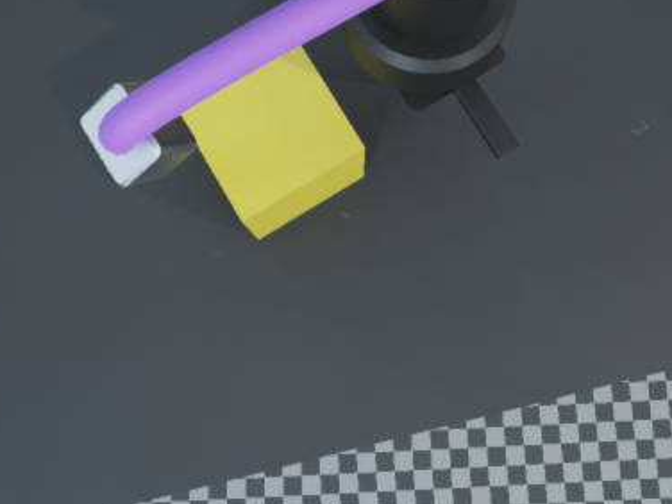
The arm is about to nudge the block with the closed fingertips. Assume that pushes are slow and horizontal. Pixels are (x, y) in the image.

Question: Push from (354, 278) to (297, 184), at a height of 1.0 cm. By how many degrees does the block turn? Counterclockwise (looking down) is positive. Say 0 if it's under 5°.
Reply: 0
